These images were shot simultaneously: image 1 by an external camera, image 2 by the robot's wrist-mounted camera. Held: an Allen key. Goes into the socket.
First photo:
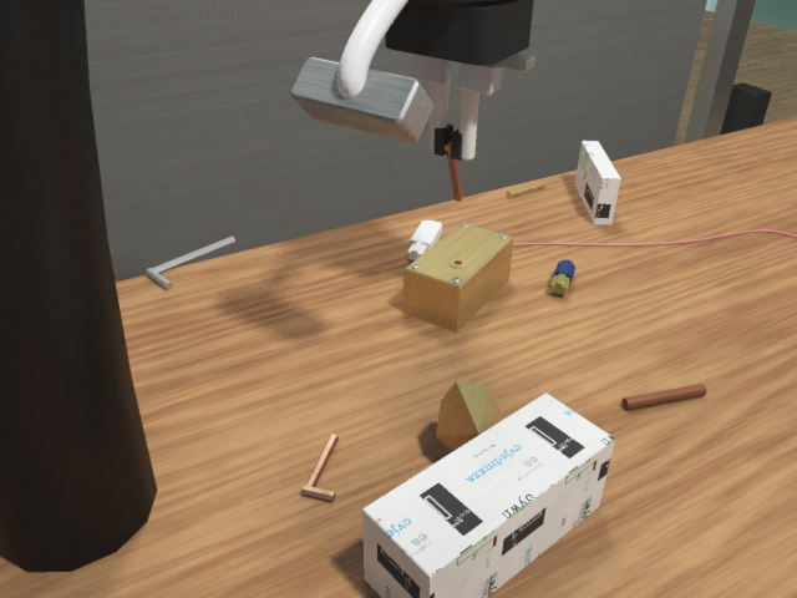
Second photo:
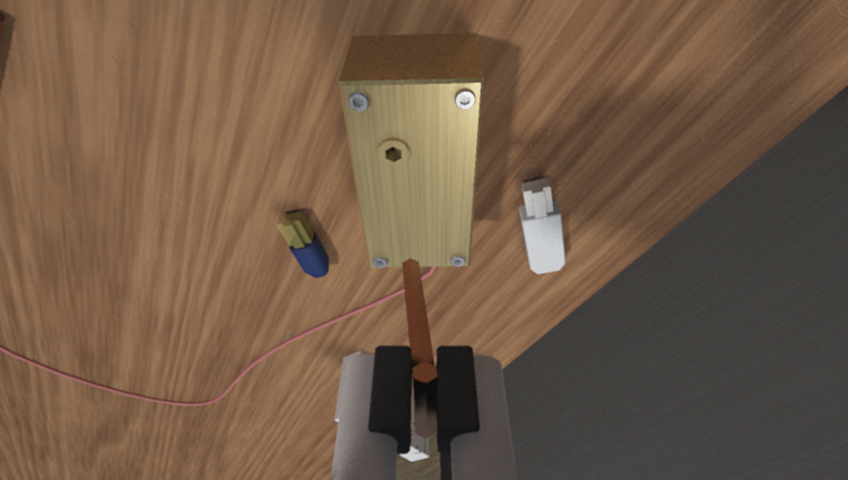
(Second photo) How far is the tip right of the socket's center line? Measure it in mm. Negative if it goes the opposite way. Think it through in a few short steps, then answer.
Tip at (410, 265), socket at (393, 154)
Gap along the axis ≈ 42.4 mm
Pushed straight in, it lands at (413, 173)
Its miss has a component of 20.8 px right
Scale that way ≈ 2.99 px/mm
Offset = 20.8 / 2.99 = 7.0 mm
So: +7.0

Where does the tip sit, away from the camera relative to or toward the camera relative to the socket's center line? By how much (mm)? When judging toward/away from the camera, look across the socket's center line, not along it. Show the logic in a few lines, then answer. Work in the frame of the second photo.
The second photo: tip at (410, 265), socket at (393, 154)
The first photo: tip at (458, 199), socket at (457, 262)
Let g be the gap along the axis, d the offset away from the second photo's camera, and s the offset to the right in the second photo
s ≈ 6.9 mm
In the second photo it looks 29.2 mm out along the axis: 0.56 g + 0.83 d - 0.03 s = 29.2
In the first photo it looks 41.5 mm out along the axis: 0.86 g + 0.42 d + 0.28 s = 41.5
Solving: g = 42.8 mm, d = 6.5 mm
So: Away, 6.5 mm

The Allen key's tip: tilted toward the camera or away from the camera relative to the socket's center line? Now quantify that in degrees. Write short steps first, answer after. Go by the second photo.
If it were straight, the Allen key would be seen about 48° from end-on
It's seen about 35° from end-on
Its back end leans 48 - 35 = 13° toward the camera, so its tip points away from the camera
So: Away, 13 deg

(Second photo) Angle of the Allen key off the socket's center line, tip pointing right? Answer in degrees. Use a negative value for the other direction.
-4
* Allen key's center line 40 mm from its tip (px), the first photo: (449, 146)
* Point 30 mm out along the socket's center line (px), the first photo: (460, 223)
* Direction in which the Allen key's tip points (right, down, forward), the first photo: [0.20, 0.74, 0.65]
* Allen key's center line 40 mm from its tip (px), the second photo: (424, 380)
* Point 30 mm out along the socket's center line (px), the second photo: (388, 214)
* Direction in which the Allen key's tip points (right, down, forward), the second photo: [-0.10, -0.51, 0.85]
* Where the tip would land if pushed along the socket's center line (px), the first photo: (455, 255)

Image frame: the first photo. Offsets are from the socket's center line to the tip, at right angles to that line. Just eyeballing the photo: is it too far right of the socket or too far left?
It's too far left.

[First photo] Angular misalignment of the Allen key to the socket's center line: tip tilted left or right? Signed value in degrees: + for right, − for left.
+11
